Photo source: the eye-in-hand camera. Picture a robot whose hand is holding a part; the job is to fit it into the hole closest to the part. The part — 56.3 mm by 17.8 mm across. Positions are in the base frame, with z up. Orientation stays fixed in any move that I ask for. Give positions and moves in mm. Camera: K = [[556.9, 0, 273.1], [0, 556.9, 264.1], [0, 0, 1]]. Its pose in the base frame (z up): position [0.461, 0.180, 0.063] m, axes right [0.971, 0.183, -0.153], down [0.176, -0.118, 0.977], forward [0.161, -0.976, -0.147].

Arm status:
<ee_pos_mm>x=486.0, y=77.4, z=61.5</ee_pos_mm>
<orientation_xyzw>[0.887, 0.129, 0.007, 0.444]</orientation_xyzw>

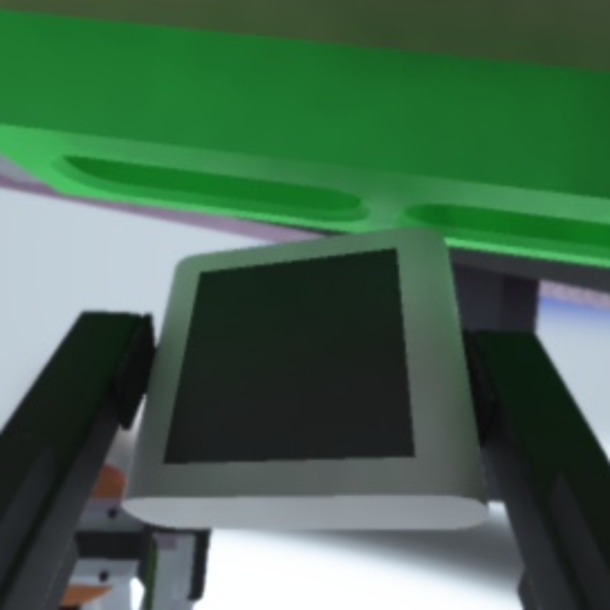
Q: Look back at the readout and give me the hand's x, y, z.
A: x=486.0, y=77.4, z=61.5
